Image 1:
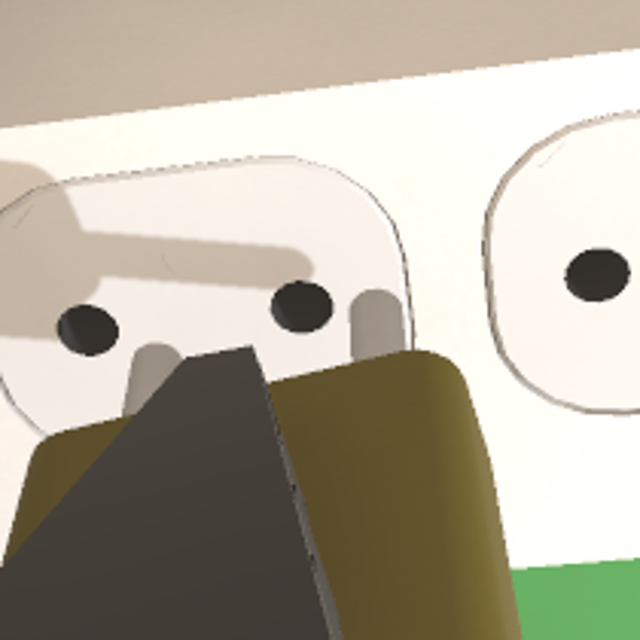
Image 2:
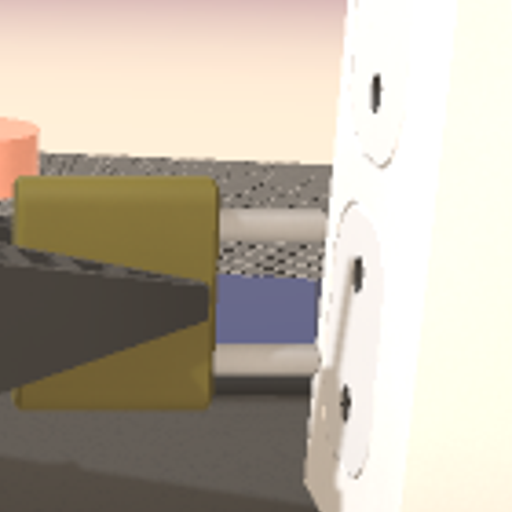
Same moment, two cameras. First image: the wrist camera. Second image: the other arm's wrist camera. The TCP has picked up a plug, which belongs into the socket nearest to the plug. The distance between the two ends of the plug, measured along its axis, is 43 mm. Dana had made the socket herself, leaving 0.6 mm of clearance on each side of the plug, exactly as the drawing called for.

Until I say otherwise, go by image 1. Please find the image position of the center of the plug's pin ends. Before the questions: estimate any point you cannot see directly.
(265, 334)

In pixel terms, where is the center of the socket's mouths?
(193, 319)

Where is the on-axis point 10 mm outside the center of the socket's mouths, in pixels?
(184, 391)

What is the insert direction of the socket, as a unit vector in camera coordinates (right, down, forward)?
[0.04, -0.43, 0.90]

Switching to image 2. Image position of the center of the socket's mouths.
(351, 339)

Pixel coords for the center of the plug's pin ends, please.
(321, 293)

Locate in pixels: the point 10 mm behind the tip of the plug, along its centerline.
(249, 292)

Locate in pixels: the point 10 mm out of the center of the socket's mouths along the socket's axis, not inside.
(280, 339)

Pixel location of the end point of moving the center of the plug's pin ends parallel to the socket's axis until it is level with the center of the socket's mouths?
(354, 293)

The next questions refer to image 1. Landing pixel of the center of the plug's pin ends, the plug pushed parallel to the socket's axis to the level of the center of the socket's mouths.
(266, 302)

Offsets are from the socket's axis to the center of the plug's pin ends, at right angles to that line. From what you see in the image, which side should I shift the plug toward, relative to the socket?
The left

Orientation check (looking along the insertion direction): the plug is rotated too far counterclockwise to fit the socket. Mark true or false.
True

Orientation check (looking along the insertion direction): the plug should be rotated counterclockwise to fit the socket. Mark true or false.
False

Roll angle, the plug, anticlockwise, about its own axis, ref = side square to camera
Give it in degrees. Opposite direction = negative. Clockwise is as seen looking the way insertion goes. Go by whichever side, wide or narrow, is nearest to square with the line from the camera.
20

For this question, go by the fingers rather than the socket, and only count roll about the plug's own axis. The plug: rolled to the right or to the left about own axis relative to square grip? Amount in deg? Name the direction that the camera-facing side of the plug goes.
Left, 4°

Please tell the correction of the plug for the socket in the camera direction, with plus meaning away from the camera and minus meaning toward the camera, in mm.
+2.4 mm

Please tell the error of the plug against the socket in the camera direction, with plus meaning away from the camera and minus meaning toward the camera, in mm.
-2.4 mm

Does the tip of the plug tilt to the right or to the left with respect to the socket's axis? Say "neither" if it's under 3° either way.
neither

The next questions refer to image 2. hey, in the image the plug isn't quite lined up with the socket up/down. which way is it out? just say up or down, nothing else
up

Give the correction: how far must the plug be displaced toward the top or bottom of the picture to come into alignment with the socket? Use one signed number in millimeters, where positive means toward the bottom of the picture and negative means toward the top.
+6.6 mm
